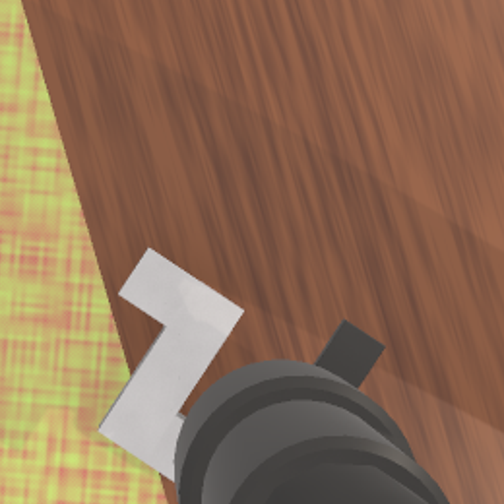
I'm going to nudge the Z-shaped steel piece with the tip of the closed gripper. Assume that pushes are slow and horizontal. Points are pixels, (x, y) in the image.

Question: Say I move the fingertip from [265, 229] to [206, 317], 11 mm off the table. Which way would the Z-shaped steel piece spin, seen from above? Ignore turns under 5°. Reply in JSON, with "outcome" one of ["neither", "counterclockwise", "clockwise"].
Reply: {"outcome": "neither"}
